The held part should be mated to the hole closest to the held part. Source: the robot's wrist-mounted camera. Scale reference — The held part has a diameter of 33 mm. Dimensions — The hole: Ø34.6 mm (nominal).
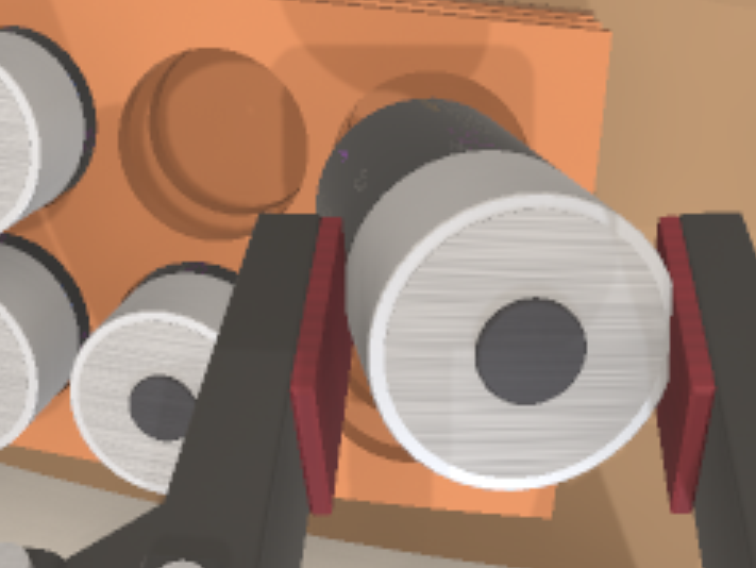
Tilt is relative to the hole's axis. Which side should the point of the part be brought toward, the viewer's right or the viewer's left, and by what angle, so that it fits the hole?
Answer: The viewer's right, 13°
